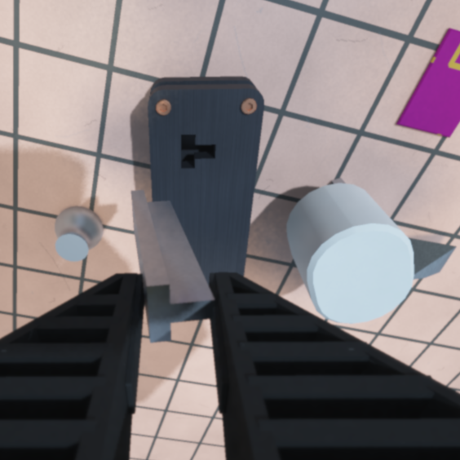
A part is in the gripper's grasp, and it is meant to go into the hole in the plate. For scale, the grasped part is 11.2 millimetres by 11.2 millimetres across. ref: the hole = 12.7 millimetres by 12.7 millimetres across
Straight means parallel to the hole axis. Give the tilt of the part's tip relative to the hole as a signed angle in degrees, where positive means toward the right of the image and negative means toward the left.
-8.3°
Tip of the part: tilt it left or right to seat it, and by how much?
Right by 8.3°
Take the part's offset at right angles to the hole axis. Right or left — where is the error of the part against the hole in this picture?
Left
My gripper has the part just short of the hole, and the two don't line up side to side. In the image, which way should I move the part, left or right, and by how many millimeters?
Right, 15.7 mm
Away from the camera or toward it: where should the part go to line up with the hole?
Toward it
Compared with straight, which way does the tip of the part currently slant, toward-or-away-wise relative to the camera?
Away from the camera
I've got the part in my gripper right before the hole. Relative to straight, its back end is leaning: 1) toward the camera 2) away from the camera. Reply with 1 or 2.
1
